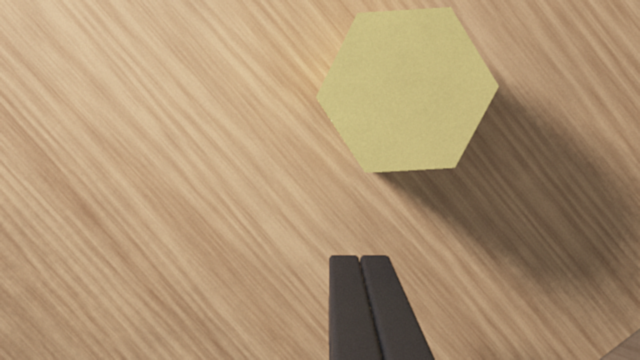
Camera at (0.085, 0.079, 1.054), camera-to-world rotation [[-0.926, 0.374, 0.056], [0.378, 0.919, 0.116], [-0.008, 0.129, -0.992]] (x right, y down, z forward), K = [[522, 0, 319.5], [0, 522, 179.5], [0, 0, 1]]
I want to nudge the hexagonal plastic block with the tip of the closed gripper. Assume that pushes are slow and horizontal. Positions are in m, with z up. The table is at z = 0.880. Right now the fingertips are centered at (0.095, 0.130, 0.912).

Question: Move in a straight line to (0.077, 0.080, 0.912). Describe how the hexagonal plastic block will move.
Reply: It slides, and turns clockwise by about 35° (seen from above).

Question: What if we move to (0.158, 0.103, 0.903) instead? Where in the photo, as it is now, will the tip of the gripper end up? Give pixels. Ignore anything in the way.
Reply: (126, 280)

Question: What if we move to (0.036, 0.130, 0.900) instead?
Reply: (540, 209)

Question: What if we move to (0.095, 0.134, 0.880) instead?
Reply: (356, 272)

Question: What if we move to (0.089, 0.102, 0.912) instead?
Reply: (340, 194)
